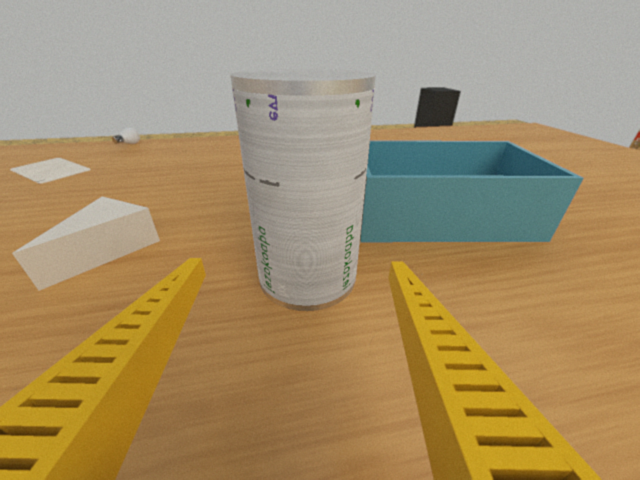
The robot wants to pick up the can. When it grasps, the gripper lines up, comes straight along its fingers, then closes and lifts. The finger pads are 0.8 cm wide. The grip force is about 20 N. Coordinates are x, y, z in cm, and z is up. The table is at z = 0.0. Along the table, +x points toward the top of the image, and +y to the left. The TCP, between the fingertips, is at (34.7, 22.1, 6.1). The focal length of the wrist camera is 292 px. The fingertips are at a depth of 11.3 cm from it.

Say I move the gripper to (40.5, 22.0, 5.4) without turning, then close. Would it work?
Yes
